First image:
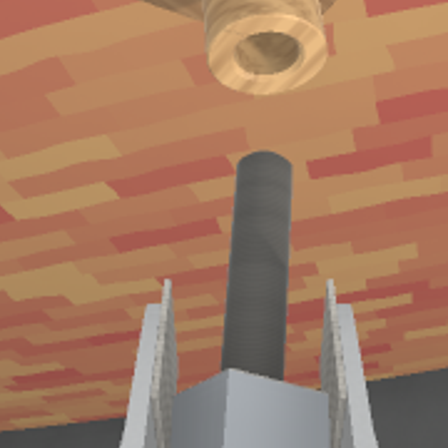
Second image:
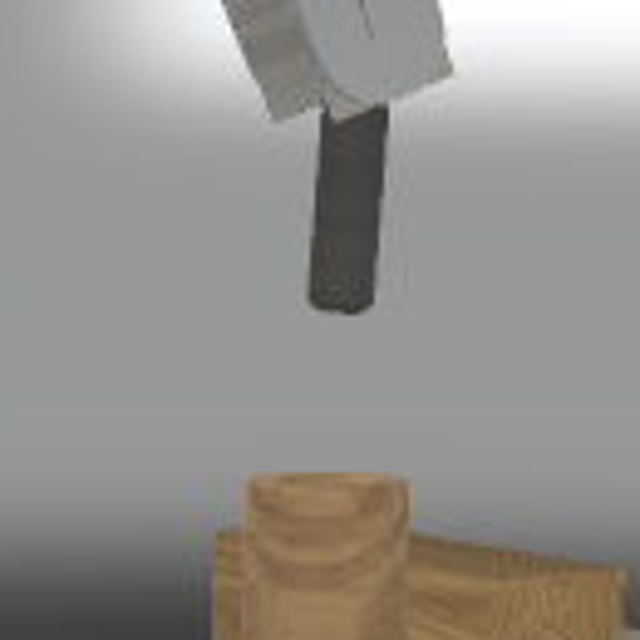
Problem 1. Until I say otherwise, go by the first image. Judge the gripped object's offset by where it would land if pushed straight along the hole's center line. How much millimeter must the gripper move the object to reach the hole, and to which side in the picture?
2.4 mm to the right

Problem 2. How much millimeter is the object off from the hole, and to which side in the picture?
2.4 mm to the left

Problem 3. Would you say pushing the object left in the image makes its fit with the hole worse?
Yes

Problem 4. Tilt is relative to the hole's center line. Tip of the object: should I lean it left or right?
Left.

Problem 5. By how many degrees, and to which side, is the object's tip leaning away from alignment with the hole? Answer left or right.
8 degrees, right

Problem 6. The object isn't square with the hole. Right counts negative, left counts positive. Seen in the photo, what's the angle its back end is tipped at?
8°
